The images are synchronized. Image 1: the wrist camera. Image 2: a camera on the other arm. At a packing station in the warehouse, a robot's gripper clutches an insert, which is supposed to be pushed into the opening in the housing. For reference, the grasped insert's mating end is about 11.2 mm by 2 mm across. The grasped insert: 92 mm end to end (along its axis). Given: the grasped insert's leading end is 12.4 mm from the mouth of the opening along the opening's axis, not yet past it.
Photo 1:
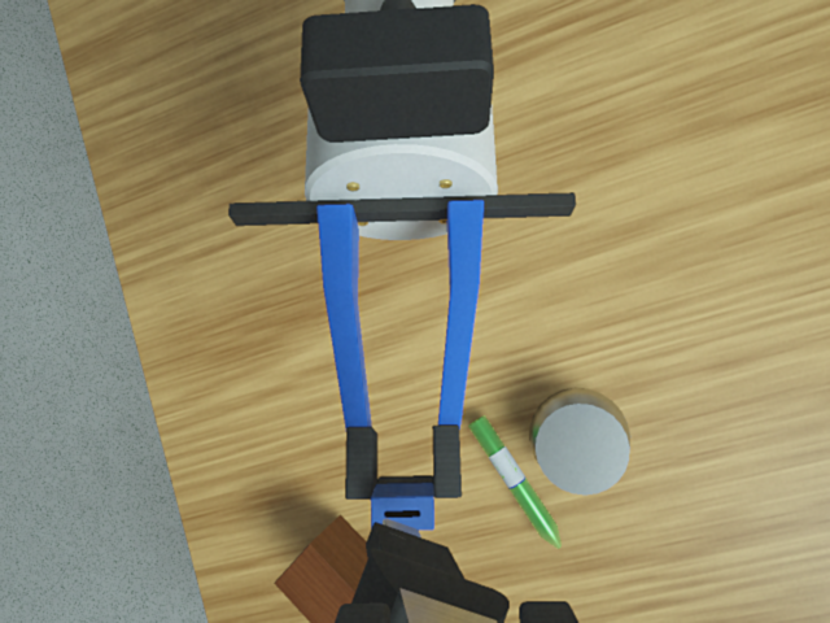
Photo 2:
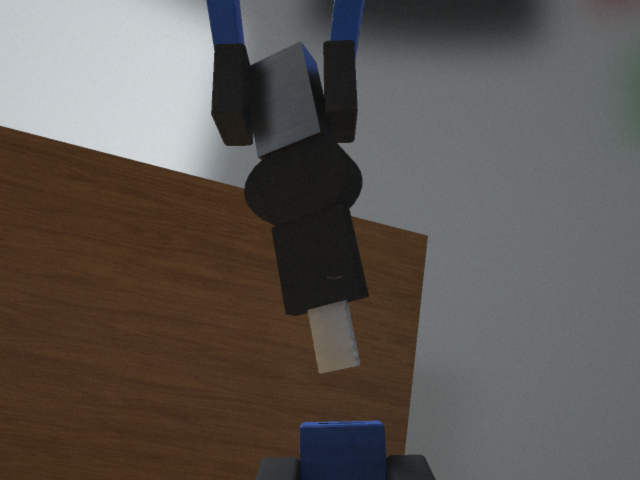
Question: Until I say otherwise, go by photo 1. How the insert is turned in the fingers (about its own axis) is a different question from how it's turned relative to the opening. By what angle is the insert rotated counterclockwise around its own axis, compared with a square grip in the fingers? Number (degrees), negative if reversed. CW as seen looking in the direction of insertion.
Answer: -23
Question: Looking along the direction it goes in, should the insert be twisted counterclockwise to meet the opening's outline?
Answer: Yes.
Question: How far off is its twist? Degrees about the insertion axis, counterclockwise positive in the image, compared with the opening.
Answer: -23
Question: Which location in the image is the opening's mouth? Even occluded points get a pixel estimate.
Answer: [402, 514]
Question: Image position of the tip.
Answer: [400, 526]
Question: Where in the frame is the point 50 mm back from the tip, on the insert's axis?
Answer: [428, 605]
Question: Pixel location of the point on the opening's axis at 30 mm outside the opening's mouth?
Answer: [396, 547]
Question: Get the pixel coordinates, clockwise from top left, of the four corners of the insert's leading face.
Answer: [384, 517], [418, 529], [416, 535], [382, 523]
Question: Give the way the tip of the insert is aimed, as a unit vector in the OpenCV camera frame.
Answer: [-0.14, 0.02, 0.99]
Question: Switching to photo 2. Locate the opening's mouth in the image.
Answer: [341, 423]
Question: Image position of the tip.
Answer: [339, 369]
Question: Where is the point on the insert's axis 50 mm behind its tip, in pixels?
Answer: [304, 188]
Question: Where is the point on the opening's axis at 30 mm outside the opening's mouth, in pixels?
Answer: [337, 299]
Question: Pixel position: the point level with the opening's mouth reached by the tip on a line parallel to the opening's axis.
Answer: [341, 423]
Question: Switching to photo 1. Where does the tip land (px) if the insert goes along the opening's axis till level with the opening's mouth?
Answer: [402, 514]
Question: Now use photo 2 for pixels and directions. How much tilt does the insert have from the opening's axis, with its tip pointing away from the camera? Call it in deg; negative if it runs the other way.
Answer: -1
